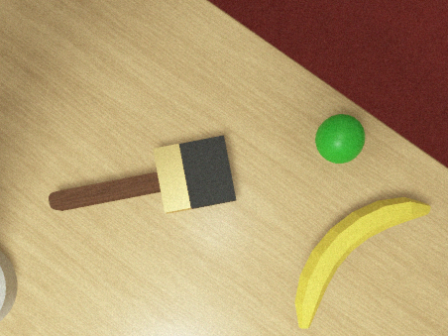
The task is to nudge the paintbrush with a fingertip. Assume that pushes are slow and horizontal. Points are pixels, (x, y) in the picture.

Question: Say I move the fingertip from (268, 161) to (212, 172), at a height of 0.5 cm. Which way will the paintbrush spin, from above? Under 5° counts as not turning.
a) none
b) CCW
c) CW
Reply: a
